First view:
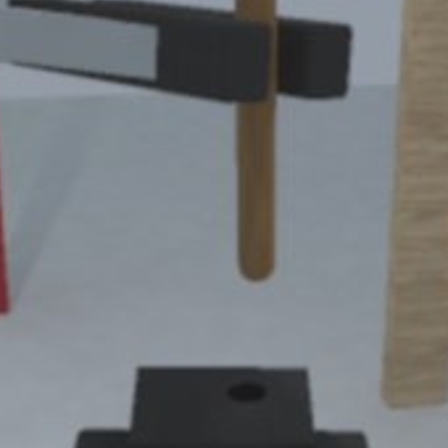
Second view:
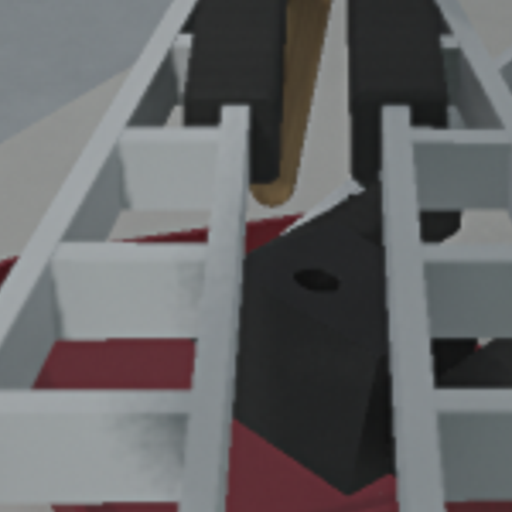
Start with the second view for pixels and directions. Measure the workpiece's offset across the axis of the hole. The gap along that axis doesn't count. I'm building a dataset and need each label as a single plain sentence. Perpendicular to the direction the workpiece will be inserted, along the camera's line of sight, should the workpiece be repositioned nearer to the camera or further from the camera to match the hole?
It should be repositioned further from the camera.
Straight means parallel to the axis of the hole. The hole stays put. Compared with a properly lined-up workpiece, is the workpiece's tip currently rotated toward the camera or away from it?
The tip is rotated 2° away from the camera.
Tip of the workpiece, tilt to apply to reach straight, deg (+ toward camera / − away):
2°
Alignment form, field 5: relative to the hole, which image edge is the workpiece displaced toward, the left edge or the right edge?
Left edge
